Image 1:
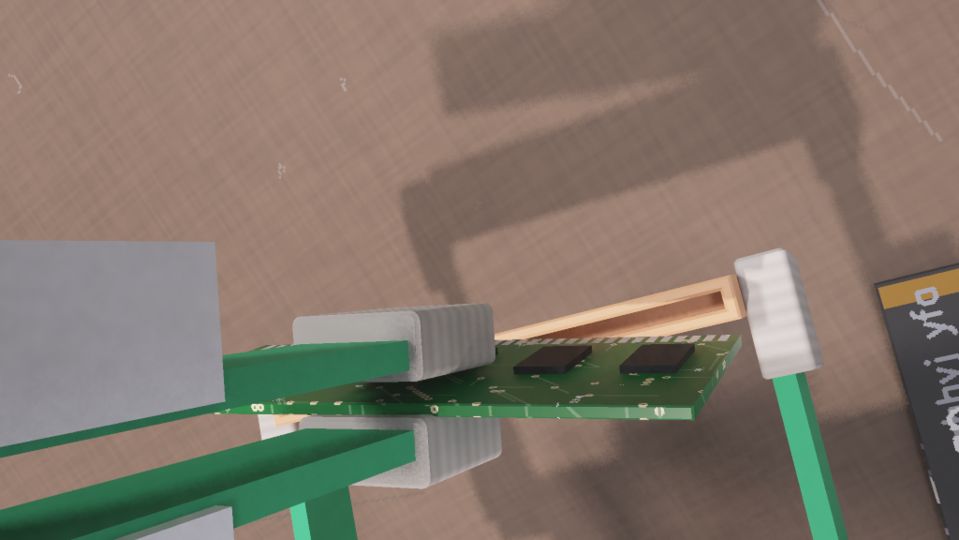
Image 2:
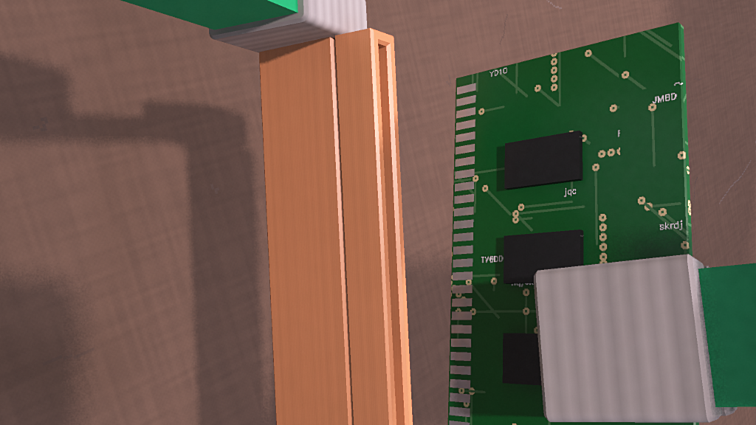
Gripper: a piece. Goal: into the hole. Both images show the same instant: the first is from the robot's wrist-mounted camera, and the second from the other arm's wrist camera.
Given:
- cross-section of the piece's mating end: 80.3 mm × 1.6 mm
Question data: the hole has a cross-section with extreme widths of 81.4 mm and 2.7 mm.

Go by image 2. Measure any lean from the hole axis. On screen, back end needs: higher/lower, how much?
Lower, 2°

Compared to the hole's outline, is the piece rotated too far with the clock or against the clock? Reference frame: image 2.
with

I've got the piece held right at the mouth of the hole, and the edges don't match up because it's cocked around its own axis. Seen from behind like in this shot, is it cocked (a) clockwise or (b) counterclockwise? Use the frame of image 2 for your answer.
a

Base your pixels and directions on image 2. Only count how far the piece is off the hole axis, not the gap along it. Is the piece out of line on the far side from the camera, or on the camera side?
On the far side from the camera, 2.7 mm.

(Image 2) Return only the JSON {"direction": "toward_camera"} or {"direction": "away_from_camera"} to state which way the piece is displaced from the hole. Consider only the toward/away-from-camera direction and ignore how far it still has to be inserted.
{"direction": "away_from_camera"}

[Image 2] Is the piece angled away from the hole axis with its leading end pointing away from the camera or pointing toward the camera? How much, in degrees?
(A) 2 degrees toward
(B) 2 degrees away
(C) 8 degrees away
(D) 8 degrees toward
C

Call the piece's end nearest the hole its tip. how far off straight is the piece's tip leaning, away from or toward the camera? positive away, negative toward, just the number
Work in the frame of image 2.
+8°

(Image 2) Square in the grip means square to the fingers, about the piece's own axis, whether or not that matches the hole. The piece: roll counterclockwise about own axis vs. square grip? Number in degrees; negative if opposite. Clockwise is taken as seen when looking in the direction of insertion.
-1

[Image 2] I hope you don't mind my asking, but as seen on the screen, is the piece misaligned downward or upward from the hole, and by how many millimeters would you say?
Downward, 3.6 mm

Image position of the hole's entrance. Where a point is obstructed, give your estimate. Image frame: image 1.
[479, 358]

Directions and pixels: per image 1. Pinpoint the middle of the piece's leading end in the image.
[478, 345]

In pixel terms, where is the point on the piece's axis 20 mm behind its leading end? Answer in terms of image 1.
[419, 377]

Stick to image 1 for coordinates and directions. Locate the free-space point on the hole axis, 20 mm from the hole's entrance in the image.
[426, 372]

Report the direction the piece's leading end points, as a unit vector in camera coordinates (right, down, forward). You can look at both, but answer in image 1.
[0.39, -0.15, 0.91]

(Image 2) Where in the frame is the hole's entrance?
[397, 303]

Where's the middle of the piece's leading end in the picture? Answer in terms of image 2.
[452, 328]

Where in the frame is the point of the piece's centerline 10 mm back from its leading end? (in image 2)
[509, 329]

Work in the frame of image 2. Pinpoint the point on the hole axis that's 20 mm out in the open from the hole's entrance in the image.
[517, 306]

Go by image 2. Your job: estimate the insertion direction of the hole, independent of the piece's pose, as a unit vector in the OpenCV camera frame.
[-0.84, 0.05, 0.54]

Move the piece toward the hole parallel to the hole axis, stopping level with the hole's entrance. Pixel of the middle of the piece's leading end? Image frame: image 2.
[405, 326]

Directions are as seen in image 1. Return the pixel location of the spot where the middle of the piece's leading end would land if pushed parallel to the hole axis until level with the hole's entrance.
[497, 340]
